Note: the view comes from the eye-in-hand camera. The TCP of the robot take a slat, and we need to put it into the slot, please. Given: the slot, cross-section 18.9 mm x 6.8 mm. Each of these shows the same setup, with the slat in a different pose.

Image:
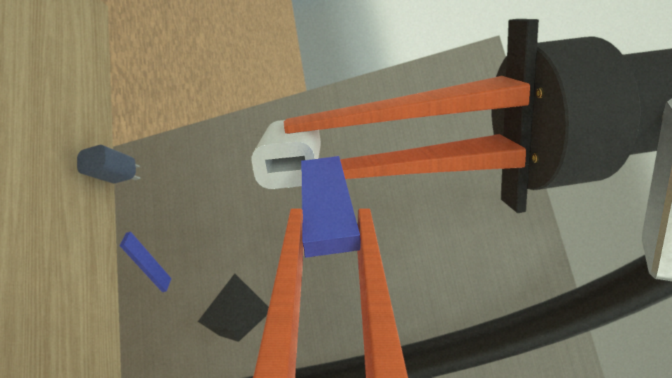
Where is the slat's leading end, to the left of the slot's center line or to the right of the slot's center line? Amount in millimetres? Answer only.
15.9 mm right
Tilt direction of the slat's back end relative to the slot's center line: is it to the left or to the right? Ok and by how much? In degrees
4.9 degrees right
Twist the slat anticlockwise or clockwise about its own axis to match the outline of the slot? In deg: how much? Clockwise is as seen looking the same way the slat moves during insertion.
0.1 degrees anticlockwise
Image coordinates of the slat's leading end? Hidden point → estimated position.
(320, 163)
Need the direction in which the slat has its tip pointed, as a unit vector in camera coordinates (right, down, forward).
[-0.08, -0.38, 0.92]

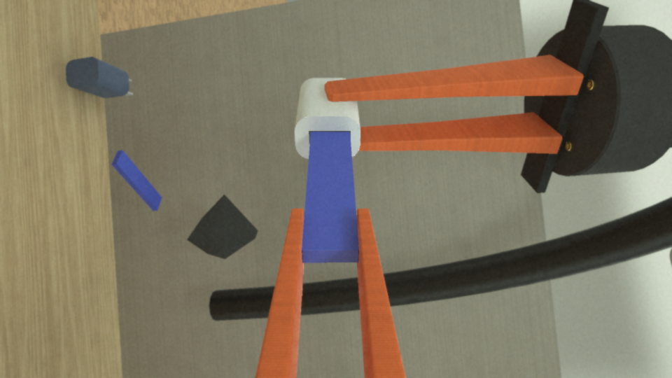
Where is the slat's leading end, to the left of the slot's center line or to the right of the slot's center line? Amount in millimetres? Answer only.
0.3 mm right
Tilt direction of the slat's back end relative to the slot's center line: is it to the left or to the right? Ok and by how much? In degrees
0.0 degrees
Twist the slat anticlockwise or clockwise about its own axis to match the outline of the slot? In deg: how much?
0.0 degrees
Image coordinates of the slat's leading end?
(330, 137)
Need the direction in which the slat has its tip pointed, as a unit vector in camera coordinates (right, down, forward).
[-0.01, -0.57, 0.82]
